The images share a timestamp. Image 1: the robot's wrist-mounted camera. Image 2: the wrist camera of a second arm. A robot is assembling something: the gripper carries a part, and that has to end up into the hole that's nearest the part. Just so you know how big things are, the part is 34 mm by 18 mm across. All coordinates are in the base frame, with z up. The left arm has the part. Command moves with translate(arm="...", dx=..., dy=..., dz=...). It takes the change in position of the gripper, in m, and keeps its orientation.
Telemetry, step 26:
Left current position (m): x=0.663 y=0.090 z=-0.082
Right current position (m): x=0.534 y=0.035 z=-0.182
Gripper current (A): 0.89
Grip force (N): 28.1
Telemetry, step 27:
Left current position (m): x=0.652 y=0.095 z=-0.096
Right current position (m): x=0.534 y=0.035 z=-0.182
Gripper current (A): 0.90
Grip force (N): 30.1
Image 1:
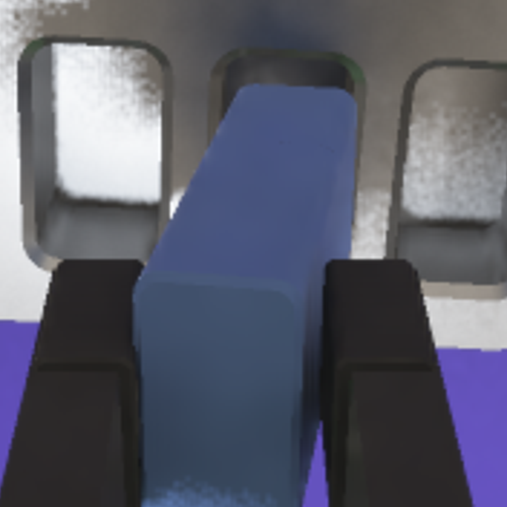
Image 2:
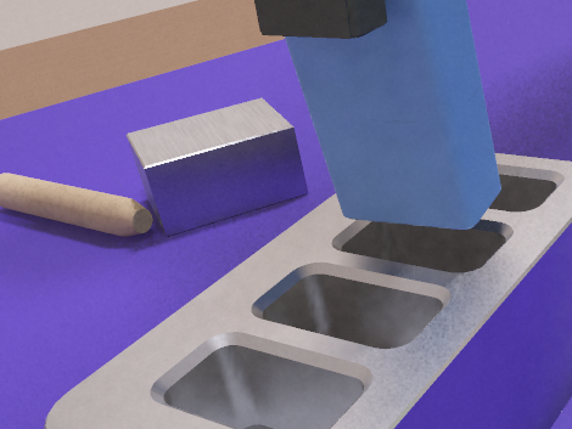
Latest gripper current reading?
0.90 A
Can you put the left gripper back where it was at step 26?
translate(arm="left", dx=0.011, dy=-0.005, dz=0.014)
